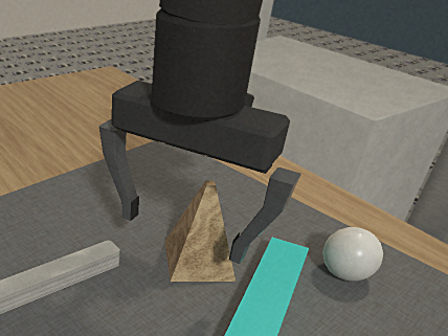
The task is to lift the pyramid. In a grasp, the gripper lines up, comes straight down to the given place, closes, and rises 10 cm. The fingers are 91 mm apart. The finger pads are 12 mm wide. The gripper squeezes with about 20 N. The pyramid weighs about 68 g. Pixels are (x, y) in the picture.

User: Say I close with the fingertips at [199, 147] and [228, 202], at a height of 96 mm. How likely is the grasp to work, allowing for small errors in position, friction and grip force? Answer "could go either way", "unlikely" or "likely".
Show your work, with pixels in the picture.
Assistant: Way in: clear.
Between the pads: nothing. They close 11 mm short of it.
Answer: unlikely
